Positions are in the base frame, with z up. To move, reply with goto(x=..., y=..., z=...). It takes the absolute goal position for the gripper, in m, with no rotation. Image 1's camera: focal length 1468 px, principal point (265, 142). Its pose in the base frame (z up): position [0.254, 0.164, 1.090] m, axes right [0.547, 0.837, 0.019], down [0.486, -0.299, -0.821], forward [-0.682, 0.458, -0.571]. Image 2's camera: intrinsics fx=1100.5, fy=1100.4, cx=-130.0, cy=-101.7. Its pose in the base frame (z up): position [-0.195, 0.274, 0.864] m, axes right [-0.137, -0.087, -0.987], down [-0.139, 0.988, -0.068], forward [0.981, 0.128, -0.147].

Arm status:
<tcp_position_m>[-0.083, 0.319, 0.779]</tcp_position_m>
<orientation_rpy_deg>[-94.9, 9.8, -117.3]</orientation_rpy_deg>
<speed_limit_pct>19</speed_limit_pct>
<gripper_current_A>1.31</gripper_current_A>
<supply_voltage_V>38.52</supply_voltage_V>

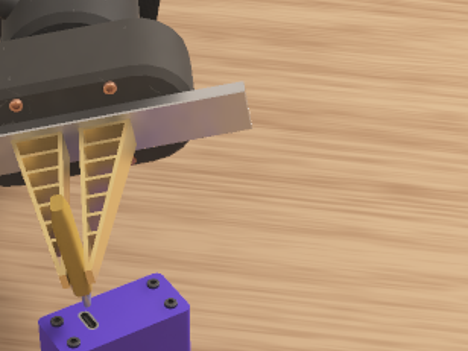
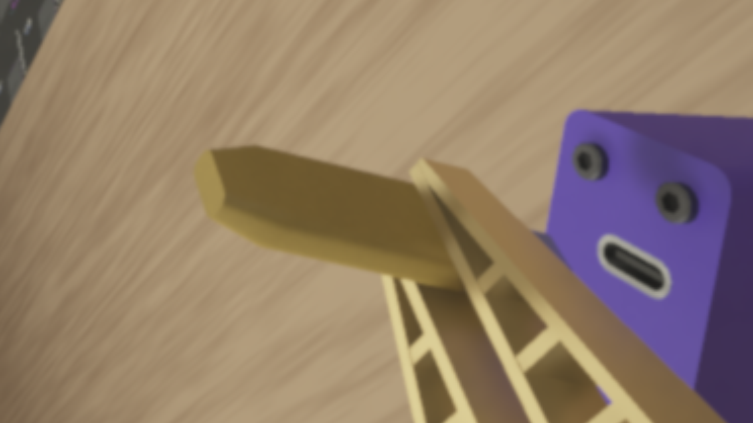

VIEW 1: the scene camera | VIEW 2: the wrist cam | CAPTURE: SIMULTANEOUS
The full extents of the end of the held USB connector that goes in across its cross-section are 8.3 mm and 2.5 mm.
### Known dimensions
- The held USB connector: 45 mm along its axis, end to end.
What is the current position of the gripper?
[-0.083, 0.319, 0.779]
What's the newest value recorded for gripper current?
1.31 A
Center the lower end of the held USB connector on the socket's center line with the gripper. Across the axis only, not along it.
goto(x=-0.083, y=0.319, z=0.779)
